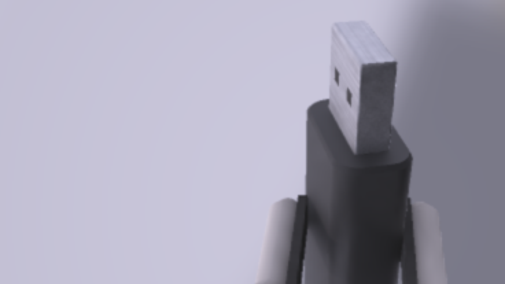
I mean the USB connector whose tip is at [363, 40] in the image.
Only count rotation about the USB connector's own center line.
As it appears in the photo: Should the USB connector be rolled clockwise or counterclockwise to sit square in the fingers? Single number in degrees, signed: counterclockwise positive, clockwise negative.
-18
